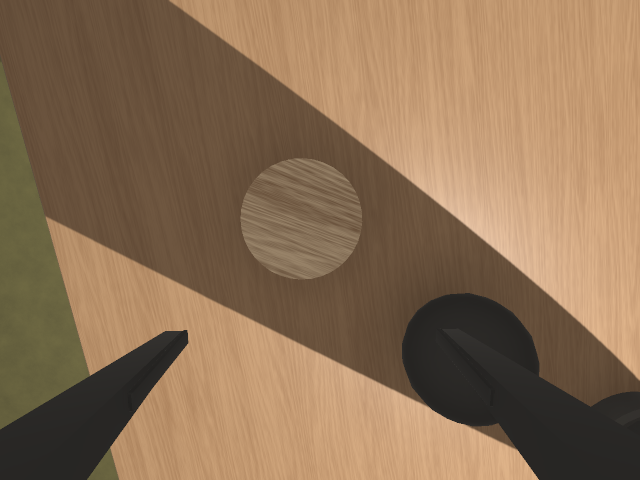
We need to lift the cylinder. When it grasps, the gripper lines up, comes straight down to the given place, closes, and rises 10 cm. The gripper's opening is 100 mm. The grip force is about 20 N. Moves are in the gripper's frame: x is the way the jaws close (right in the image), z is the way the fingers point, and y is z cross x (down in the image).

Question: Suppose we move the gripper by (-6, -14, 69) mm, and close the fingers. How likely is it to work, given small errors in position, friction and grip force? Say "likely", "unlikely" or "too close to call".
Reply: unlikely
